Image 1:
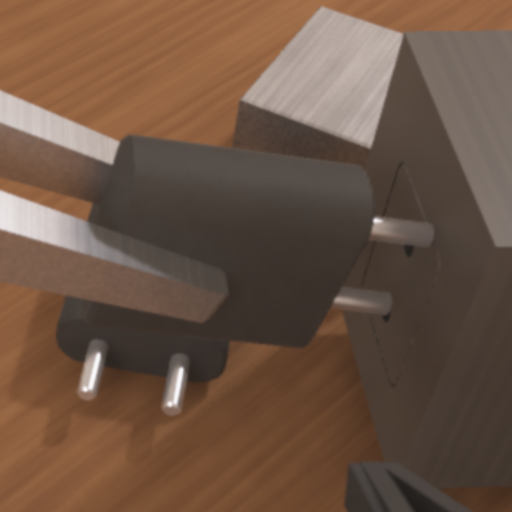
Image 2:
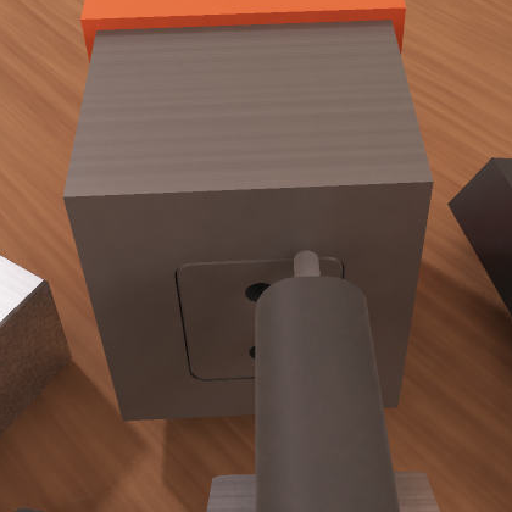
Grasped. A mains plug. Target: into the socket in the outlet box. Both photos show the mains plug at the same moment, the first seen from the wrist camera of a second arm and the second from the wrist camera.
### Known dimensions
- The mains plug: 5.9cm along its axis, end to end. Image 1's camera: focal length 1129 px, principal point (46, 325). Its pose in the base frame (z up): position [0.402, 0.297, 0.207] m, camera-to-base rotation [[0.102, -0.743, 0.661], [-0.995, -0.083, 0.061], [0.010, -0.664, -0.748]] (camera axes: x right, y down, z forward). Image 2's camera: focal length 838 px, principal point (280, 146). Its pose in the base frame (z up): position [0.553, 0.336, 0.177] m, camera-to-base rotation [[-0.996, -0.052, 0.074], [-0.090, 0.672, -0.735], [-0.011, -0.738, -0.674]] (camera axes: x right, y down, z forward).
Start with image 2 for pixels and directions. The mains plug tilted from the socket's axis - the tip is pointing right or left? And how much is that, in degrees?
right, 1°

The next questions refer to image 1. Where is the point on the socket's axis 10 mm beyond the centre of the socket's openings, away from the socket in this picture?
(347, 277)

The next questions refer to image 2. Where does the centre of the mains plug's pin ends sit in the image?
(305, 298)

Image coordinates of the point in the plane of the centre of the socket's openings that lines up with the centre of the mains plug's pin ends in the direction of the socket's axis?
(304, 289)

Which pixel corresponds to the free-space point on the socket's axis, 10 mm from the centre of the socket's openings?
(263, 369)

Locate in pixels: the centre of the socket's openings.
(262, 323)

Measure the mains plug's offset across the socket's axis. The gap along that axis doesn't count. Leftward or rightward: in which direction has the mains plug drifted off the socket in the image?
Rightward

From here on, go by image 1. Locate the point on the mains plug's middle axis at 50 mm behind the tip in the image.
(153, 239)

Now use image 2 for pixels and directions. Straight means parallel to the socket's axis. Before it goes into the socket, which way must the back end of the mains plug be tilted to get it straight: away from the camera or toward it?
The back end must be tilted 10° away from the camera.

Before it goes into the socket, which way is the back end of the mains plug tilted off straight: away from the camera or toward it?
The back end is tilted 10° toward the camera.

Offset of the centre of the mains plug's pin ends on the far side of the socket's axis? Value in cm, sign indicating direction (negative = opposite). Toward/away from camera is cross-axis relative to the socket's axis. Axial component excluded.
-1.0

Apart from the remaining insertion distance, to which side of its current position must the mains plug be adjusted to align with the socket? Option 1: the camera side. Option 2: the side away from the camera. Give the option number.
2

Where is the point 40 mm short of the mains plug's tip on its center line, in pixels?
(319, 494)

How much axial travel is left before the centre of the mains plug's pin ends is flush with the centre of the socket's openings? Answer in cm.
0.2 cm

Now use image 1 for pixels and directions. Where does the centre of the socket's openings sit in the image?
(397, 276)

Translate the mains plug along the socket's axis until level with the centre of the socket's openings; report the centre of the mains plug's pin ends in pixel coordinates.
(419, 270)

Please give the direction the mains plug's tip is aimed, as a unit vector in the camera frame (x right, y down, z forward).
[0.98, 0.11, 0.14]

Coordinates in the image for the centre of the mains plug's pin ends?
(409, 270)

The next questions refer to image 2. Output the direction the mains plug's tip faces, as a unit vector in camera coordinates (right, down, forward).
[-0.02, -0.54, 0.84]
